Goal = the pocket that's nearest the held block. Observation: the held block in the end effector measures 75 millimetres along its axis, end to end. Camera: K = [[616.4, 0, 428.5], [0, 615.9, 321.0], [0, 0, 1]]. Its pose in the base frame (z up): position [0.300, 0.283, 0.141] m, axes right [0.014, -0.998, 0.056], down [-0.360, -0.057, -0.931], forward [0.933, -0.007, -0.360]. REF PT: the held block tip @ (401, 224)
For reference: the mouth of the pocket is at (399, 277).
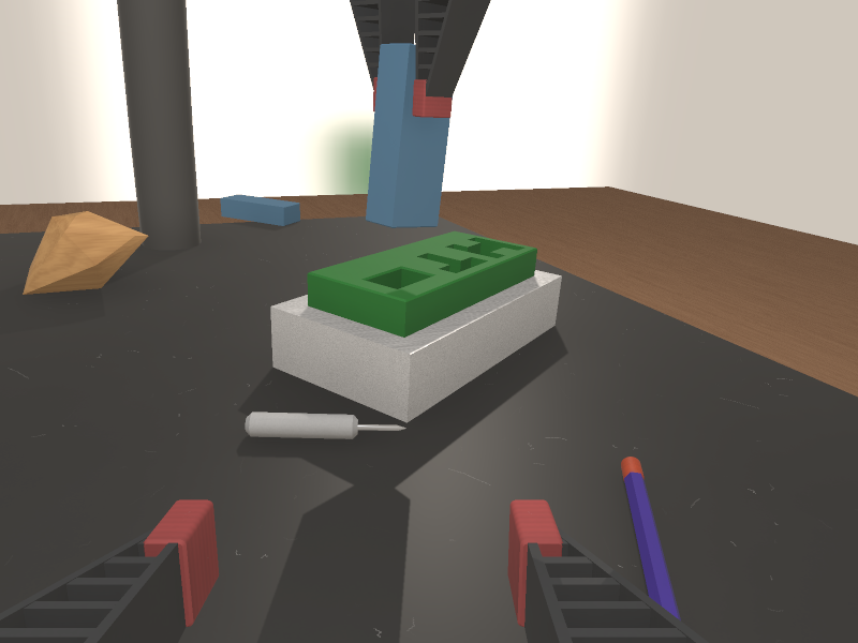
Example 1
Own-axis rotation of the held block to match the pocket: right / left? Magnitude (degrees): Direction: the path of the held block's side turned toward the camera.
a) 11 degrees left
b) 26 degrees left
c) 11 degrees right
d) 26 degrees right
c
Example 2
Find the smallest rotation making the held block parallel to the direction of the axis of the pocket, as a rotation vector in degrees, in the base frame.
[-3, -4, 0]
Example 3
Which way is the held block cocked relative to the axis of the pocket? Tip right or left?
left
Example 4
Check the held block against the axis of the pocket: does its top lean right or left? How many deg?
3 degrees right
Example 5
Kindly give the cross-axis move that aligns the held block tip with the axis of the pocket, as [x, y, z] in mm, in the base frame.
[-0.1, 0.1, 0.0]
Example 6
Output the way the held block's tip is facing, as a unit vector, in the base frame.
[-0.08, 0.06, -1.00]
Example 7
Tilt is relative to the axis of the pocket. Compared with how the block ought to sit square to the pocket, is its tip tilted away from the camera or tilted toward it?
Toward it
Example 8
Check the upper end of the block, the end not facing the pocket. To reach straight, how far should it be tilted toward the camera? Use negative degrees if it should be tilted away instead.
4°
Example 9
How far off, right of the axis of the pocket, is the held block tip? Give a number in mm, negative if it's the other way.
0.1
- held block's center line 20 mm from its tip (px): (406, 180)
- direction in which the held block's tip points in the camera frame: [-0.11, 0.95, 0.29]
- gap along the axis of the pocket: 25.6 mm
